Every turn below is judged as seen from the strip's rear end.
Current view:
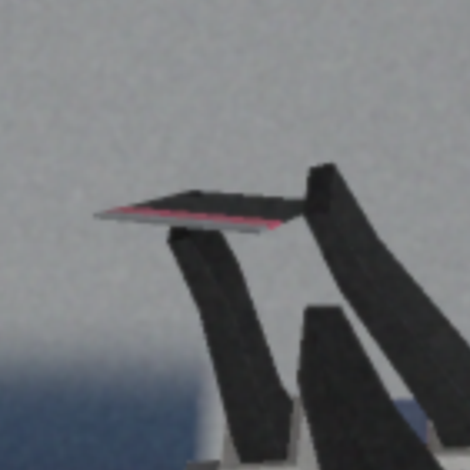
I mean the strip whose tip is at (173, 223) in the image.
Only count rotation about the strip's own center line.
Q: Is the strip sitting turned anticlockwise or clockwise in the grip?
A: anticlockwise
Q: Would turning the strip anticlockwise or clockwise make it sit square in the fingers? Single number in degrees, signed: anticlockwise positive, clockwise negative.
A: -15.5
